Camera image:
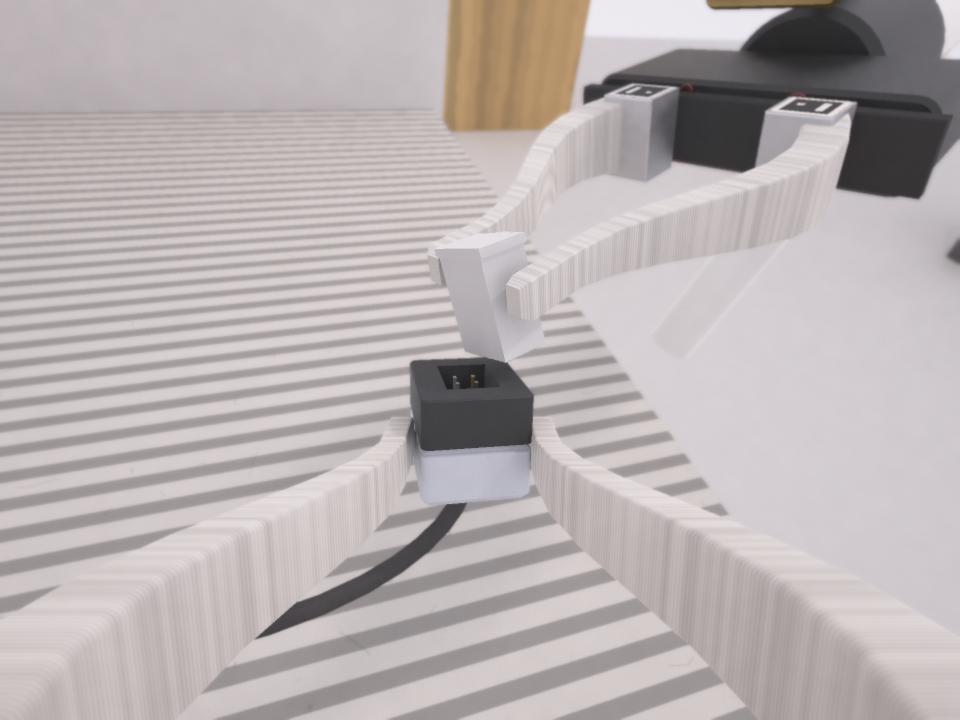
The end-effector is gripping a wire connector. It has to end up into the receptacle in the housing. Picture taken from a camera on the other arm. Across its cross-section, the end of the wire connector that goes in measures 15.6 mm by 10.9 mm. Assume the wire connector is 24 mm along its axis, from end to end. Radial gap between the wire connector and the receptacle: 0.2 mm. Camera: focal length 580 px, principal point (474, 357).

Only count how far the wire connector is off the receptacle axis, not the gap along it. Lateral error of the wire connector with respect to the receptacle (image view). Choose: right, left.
Right
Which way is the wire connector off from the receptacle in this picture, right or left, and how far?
Right, 8 mm
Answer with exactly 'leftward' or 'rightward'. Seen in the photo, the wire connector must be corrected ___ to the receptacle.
leftward
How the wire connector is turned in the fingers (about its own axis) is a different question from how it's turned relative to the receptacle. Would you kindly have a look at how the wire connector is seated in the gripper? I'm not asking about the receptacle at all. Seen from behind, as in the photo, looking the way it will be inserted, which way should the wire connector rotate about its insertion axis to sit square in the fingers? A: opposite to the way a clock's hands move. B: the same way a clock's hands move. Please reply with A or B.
A
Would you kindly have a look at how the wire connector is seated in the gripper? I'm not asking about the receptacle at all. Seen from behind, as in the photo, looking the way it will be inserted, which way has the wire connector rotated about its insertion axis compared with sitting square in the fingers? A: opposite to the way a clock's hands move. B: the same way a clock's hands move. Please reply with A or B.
B
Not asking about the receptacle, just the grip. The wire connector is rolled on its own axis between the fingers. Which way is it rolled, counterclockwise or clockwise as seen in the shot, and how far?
Clockwise, 9°
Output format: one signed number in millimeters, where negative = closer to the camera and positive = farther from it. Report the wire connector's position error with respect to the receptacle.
1
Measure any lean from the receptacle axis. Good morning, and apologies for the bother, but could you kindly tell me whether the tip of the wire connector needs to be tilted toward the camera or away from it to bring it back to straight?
Toward
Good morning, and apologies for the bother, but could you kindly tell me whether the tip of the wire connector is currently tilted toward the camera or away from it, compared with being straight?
Away
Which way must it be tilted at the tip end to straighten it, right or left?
left
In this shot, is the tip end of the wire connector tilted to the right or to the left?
It's tilted to the right.
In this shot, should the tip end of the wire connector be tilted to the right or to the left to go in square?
It should be tilted to the left.
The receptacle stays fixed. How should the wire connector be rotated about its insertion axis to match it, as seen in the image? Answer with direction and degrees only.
clockwise 23 degrees
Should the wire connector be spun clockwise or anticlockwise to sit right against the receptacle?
clockwise
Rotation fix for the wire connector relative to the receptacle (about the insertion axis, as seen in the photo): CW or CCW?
CW
